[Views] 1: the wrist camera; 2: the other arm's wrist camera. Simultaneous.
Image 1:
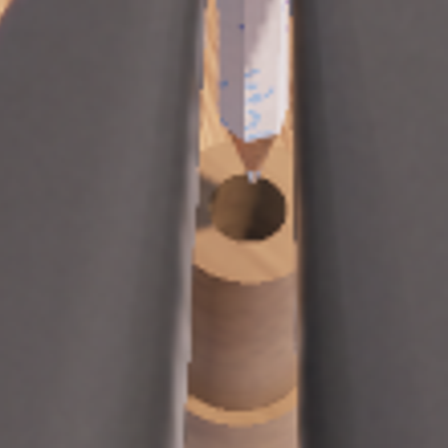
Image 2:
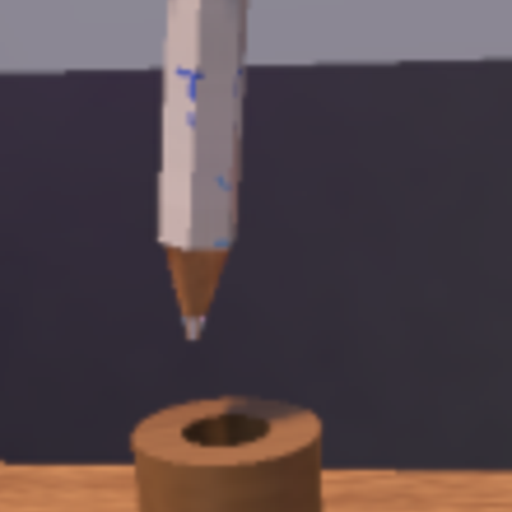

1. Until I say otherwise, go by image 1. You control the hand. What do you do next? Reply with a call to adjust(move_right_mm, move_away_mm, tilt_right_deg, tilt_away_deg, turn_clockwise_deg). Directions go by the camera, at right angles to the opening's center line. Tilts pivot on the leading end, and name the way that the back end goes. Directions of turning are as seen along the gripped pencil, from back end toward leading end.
adjust(-0.5, 3.7, 3, -5, 0)

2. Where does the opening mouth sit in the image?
(247, 207)

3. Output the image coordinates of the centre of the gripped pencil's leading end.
(253, 179)

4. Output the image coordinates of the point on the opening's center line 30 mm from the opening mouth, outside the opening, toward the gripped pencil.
(258, 63)

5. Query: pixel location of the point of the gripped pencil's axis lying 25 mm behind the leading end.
(252, 40)

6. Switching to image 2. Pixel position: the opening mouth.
(226, 430)

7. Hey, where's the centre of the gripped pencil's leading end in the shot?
(193, 338)

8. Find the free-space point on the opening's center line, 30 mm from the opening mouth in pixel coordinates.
(213, 182)

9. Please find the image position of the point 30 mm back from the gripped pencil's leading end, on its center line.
(204, 79)

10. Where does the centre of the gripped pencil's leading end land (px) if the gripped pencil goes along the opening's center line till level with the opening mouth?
(198, 427)

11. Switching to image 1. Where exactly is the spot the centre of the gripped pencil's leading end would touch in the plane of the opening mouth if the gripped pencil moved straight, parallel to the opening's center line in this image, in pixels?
(249, 231)

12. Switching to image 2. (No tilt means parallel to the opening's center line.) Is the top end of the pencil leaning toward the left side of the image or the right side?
Right side

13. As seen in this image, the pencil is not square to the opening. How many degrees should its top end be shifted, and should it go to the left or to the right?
6 degrees, to the left
